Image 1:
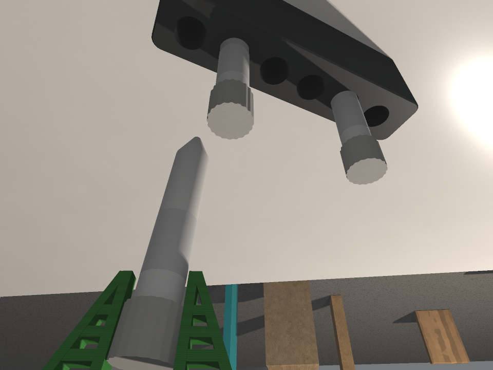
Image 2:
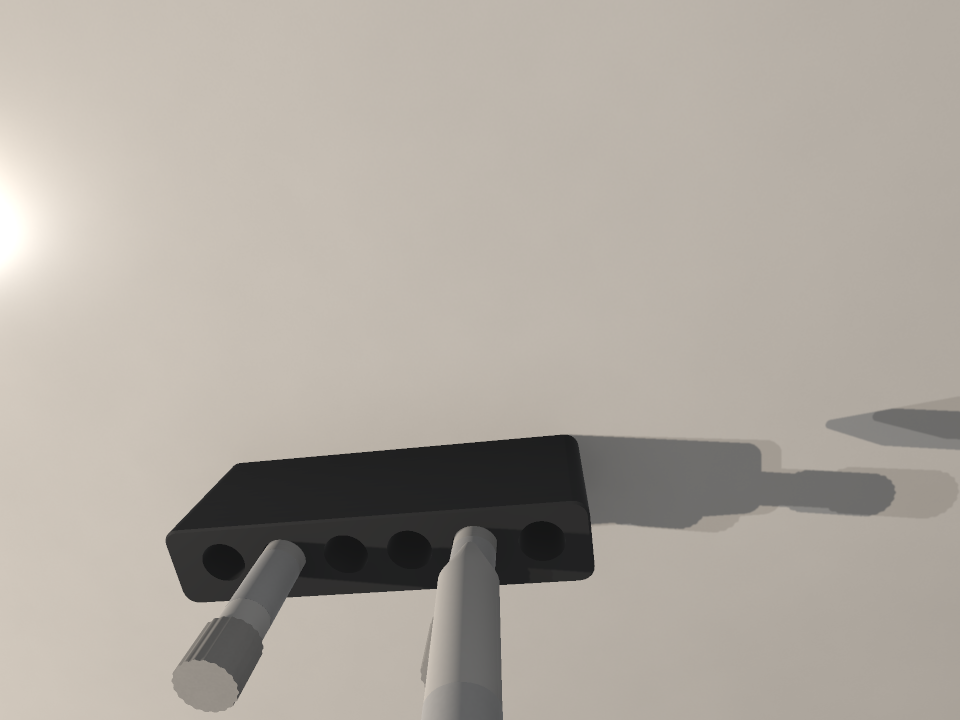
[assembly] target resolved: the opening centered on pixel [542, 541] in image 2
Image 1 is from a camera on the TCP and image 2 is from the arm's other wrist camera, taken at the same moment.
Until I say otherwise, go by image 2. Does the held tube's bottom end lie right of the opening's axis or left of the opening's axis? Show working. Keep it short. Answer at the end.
Tip at (470, 547), opening at (542, 541)
Gap along the axis ≈ 34.5 mm
Pushed straight in, it lands at (481, 472)
Its miss has a component of 63.7 px left
Scale that way ≈ 3.42 px/mm
Offset = 63.7 / 3.42 = 18.6 mm
So: left
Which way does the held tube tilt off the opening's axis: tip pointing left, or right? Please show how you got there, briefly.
Tip at (470, 547)
30 mm back along its center line: (465, 652)
If it were straight, that would be at (454, 649)
The difference has a component of 10.8 px right
At about 5.42 px/mm, that's 10.8 / 5.42 = 2.0 mm
Its back end leans asin(2.0 / 30) = 4° that way, so its tip points left
So: left
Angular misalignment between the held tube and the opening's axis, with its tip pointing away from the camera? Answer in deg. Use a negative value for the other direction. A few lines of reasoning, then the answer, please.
If it were straight, the held tube would be seen about 37° from end-on
It's seen about 38° from end-on
Its back end leans 38 - 37 = 1° away from the camera, so its tip points toward the camera
So: -1
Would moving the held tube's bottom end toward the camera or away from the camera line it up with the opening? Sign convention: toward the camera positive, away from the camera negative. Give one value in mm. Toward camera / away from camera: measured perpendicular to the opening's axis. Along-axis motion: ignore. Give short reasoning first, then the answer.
Image 2: tip at (470, 547), opening at (542, 541)
Image 1: tip at (197, 139), opening at (190, 33)
Let g be the gap along the axis, d the offset away from image 2's camera, and s the offset to the right in image 2
s ≈ -18.6 mm
In image 2 it looks 1.4 mm out along the axis: 0.59 g + 0.81 d + 0.07 s = 1.4
In image 1 it looks 38.2 mm out along the axis: 0.44 g - 0.87 d - 0.2 s = 38.2
Solving: g = 34.8 mm, d = -22.0 mm
So: -22.0
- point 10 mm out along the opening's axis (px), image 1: (187, 45)
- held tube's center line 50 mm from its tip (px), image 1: (172, 240)
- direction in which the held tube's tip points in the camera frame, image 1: [0.04, -0.74, 0.68]
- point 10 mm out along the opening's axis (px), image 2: (542, 563)
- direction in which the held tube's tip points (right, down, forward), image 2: [0.01, -0.34, 0.94]
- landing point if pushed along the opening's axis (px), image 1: (204, 92)
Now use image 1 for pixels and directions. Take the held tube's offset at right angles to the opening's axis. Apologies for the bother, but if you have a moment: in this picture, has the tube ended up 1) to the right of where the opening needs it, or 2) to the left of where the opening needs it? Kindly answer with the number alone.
1
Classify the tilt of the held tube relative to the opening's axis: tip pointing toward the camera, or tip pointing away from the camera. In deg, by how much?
away, 2°
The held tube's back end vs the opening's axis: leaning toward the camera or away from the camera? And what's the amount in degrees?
toward, 2°
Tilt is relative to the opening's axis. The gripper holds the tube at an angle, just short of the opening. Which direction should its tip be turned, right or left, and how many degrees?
Left, 3 degrees
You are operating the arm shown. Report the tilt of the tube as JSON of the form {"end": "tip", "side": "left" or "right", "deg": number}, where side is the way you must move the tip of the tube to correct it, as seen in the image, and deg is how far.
{"end": "tip", "side": "left", "deg": 3}
